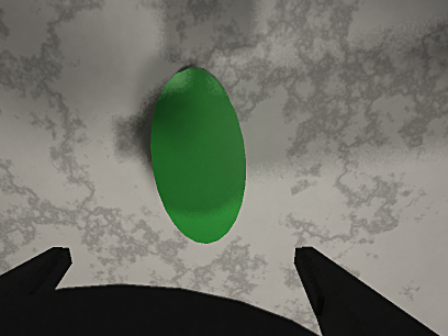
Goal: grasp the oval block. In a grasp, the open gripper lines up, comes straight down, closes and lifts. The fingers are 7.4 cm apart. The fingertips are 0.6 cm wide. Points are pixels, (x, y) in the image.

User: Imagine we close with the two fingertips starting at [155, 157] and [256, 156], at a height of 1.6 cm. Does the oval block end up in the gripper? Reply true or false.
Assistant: true
